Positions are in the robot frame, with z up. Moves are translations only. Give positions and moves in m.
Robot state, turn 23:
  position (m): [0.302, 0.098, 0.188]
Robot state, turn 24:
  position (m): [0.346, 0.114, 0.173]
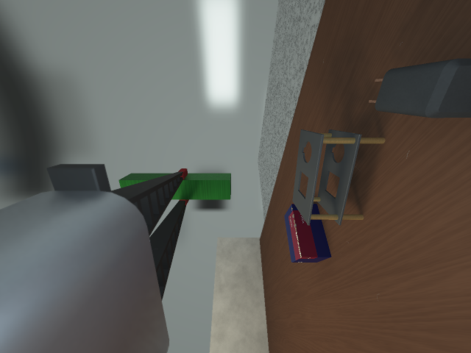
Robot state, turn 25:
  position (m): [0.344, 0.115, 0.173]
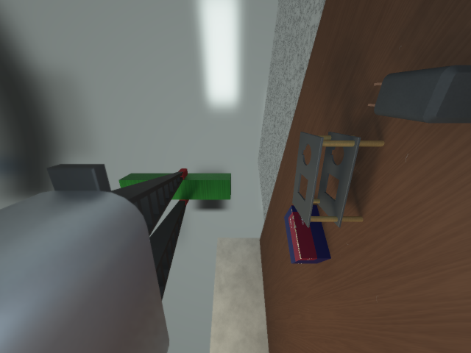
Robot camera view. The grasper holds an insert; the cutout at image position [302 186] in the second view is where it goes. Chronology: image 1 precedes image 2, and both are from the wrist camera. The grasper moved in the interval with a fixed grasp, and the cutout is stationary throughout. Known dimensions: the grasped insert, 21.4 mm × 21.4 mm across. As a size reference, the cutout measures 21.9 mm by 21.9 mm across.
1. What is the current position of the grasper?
[0.344, 0.115, 0.173]

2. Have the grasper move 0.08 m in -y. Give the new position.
[0.344, 0.035, 0.173]
